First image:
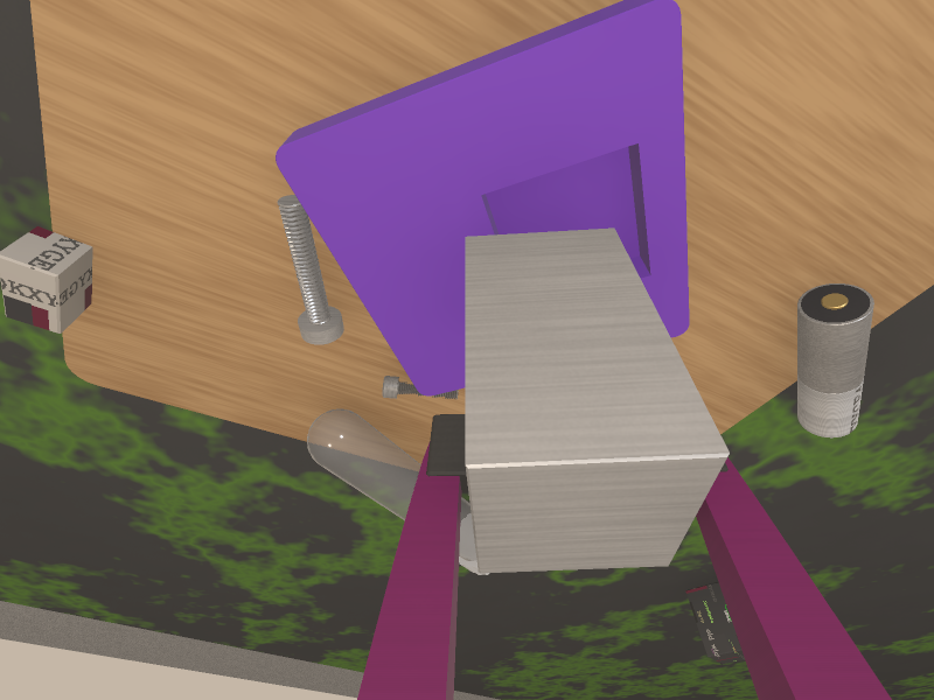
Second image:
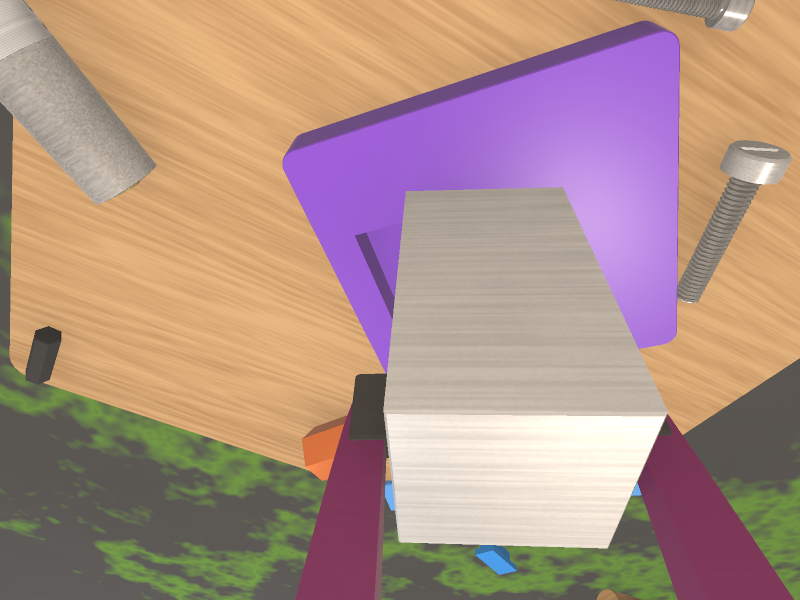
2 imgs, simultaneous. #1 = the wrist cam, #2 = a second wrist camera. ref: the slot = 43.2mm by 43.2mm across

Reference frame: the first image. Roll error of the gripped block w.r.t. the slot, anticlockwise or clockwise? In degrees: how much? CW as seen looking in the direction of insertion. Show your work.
Across its tip, its midline runs from x=471, y=295 to x=602, y=288
Matched to the slot, that would run from x=474, y=309 to x=602, y=274
So it's rolled about 15° clockwise
Answer: 15° clockwise

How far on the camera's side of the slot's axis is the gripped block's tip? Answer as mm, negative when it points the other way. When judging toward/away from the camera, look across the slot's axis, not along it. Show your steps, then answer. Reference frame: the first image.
The first image: tip at x=536, y=292, slot at x=571, y=238
The second image: tip at x=479, y=253, slot at x=441, y=274
Let g be the gap along the axis, d the offset away from the first image's camera, and s the offset to the right in the first image
s ≈ -14.2 mm
In the first image it looks 11.4 mm out along the axis: 0.52 g + 0.85 d + 0.08 s = 11.4
In the second image it looks -5.7 mm out along the axis: 0.58 g - 0.79 d + 0.21 s = -5.7
Solving: g = 8.4 mm, d = 9.6 mm
Answer: -9.6

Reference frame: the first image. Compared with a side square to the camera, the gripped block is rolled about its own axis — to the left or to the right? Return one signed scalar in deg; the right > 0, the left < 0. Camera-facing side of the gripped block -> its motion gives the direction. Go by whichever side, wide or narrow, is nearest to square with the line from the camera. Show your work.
Across its tip, its midline runs from x=471, y=295 to x=602, y=288
Square to the camera, that would run from x=473, y=306 to x=603, y=278
So it's rolled about 11° to the right
Answer: 11
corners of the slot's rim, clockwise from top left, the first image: x=481, y=195, x=638, y=143, x=650, y=275, x=520, y=310
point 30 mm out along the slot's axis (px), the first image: x=592, y=296
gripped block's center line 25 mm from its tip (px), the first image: x=547, y=346
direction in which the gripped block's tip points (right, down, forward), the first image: [-0.01, -0.67, 0.74]
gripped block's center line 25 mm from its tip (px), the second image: x=486, y=308
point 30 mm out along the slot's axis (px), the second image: x=442, y=337
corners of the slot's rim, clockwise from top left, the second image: x=354, y=235, x=493, y=198, x=520, y=309, x=399, y=335
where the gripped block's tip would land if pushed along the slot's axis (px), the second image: x=477, y=238
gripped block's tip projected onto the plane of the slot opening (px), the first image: x=533, y=277
